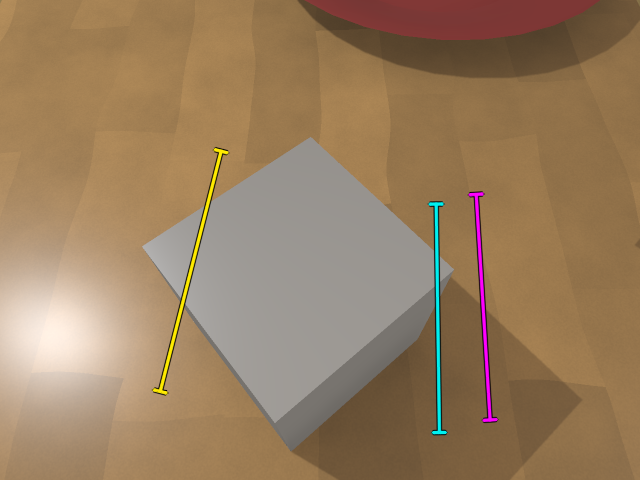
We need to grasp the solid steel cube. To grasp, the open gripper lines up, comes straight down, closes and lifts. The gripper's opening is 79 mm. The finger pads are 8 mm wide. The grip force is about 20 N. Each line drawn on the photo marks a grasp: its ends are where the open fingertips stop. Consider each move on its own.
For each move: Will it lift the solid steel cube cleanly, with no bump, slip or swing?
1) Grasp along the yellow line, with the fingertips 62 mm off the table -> No
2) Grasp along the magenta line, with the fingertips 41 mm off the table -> No
